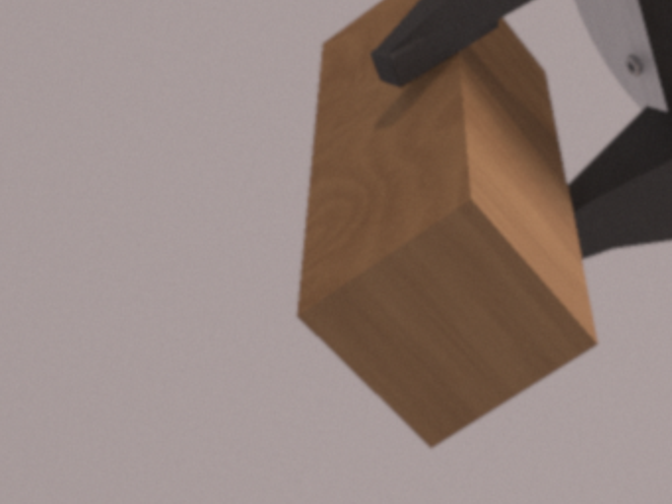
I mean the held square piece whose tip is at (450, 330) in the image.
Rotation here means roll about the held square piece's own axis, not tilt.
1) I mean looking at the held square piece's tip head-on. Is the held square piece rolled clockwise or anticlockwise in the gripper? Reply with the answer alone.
anticlockwise
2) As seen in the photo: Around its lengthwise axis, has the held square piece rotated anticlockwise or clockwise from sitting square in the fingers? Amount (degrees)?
anticlockwise, 19 degrees
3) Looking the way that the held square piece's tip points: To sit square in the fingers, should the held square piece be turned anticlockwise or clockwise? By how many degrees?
anticlockwise, 19 degrees
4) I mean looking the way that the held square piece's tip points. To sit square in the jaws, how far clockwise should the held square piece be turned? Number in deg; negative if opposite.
-19
